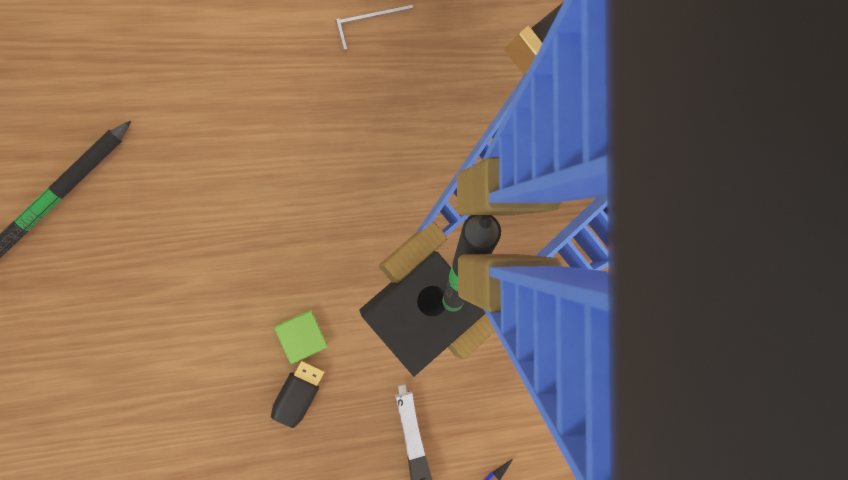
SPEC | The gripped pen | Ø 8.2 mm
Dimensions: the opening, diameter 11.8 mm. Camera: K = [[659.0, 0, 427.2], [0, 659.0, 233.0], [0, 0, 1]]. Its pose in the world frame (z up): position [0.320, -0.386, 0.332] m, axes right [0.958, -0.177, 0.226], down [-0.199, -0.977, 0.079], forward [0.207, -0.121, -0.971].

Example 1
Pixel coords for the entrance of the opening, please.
[432, 301]

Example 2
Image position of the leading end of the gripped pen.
[453, 301]

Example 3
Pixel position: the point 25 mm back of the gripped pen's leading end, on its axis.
[456, 292]

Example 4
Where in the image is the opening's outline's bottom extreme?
[432, 316]

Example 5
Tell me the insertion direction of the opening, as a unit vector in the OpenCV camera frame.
[-0.15, 0.00, 0.99]

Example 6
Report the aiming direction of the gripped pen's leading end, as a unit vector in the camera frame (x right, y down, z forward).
[-0.01, 0.22, 0.97]

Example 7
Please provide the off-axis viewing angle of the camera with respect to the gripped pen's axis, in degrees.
8

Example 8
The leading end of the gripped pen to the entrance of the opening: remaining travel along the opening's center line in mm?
Unclear from nearly end-on: about 0 to 8 mm. A look from the side would help.

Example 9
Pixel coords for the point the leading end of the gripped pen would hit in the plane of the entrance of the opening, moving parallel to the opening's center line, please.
[452, 300]

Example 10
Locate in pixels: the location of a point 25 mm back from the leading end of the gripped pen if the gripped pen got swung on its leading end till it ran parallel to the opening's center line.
[466, 308]

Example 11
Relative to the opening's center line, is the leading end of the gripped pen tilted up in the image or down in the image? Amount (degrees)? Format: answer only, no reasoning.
13° down

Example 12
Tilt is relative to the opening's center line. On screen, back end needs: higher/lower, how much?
Lower, 13°

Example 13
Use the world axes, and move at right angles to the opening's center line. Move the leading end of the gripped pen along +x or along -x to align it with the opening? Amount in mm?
7.5 mm -x

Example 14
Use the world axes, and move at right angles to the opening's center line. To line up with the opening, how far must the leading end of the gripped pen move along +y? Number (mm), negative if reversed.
1.4

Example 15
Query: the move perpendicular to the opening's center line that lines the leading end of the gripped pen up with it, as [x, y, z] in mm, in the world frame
[-7.5, 1.4, -0.6]

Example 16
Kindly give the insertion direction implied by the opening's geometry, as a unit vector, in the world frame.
[0.06, -0.10, -0.99]

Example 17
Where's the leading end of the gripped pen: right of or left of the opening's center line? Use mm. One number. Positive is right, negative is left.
7.6

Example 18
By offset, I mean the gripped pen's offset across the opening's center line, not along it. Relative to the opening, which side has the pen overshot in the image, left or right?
Right

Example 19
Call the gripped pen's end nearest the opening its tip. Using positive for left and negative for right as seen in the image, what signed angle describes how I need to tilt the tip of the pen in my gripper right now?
7°

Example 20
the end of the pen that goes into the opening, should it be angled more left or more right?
left
